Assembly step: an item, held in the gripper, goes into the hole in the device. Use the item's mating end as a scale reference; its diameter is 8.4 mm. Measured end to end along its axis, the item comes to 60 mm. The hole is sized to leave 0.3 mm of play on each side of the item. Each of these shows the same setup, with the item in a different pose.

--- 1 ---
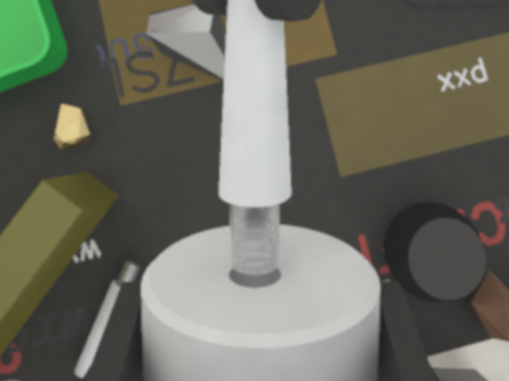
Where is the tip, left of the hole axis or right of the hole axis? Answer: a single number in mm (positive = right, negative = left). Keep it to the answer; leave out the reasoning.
0
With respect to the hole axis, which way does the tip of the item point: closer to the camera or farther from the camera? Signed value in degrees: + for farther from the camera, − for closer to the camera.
0
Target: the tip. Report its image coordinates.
(254, 263)

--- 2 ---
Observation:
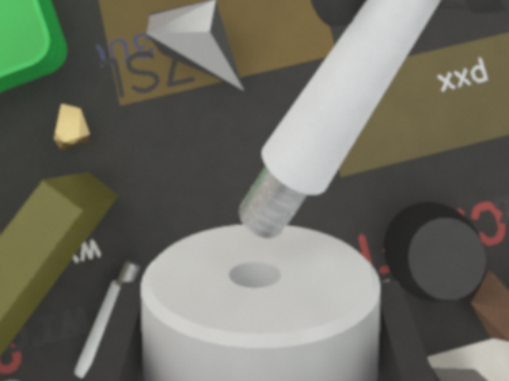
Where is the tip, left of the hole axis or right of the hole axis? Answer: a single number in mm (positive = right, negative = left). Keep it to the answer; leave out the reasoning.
+1
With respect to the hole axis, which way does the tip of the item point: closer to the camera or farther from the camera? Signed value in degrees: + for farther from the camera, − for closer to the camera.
+18
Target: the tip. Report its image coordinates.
(259, 220)

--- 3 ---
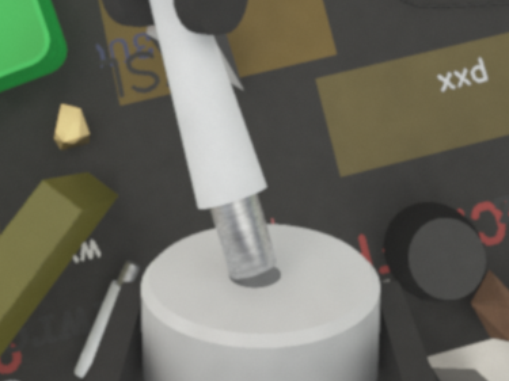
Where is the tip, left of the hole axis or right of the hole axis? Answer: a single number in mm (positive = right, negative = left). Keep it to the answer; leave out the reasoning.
0
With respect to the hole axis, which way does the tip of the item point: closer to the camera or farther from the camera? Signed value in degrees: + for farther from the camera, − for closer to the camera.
-13
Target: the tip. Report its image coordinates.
(253, 269)

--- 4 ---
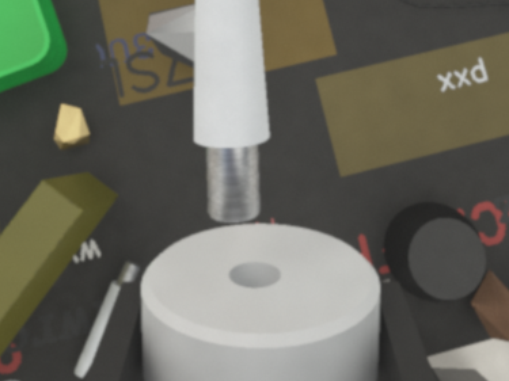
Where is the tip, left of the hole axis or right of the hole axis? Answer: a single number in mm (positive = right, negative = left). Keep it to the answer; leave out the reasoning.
-3
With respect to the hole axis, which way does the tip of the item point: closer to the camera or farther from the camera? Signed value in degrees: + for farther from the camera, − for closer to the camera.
-2
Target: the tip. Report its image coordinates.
(234, 212)

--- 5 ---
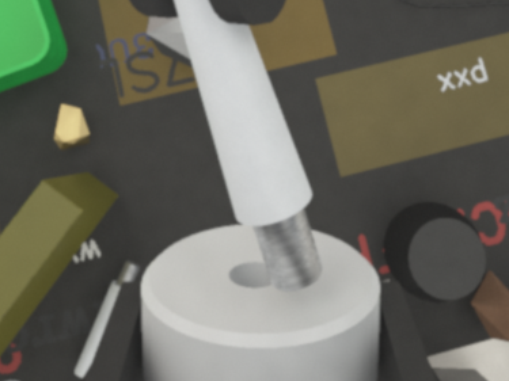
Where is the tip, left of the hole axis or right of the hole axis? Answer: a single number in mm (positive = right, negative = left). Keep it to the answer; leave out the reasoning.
+7
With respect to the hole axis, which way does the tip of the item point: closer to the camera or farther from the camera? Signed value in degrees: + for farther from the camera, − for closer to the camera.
+4
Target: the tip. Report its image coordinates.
(297, 275)

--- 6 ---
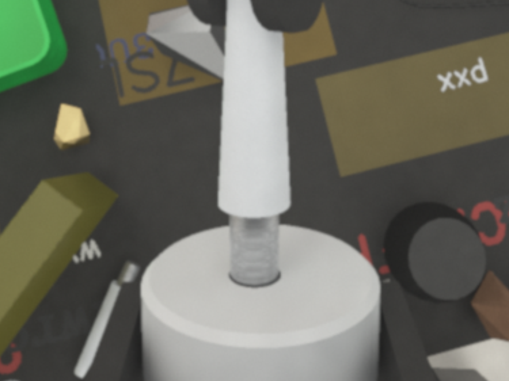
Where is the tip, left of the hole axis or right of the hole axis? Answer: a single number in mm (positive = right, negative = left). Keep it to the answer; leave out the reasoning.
0
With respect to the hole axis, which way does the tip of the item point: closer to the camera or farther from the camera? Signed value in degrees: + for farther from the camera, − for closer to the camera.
0
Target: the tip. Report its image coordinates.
(254, 273)

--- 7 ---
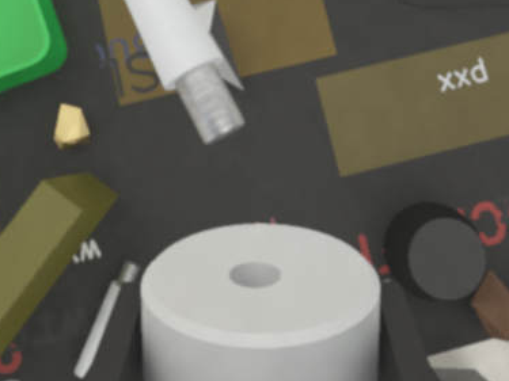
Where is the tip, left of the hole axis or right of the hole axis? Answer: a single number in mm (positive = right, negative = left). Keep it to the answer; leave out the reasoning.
-5
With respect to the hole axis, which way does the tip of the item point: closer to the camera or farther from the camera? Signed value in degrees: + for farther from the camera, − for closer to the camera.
-22
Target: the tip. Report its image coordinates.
(225, 133)

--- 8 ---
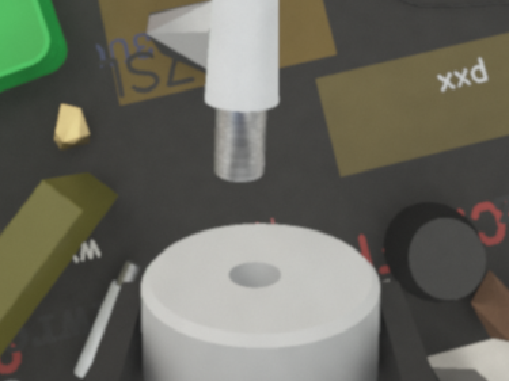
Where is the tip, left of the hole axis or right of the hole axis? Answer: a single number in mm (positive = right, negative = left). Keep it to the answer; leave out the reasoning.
-3
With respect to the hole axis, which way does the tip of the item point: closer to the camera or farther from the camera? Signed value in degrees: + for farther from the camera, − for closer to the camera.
+4
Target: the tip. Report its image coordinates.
(239, 171)
